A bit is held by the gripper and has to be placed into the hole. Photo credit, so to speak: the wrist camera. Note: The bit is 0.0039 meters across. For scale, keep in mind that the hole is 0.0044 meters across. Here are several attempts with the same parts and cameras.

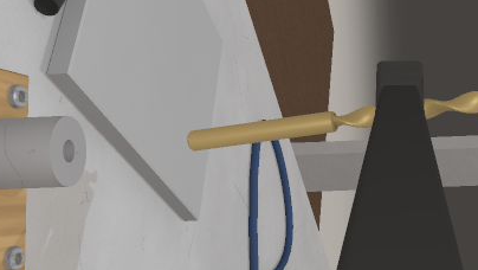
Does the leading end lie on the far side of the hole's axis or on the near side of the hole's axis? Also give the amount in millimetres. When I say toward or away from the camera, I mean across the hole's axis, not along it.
2.3 mm to the near side

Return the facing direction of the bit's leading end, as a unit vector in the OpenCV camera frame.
[-0.98, 0.14, 0.15]

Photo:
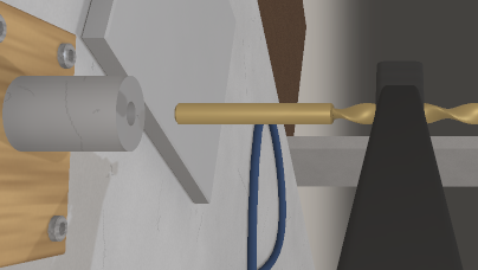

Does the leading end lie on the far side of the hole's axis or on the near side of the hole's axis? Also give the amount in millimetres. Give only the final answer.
0.0 mm

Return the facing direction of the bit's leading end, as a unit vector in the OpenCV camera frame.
[-1.00, 0.00, 0.00]
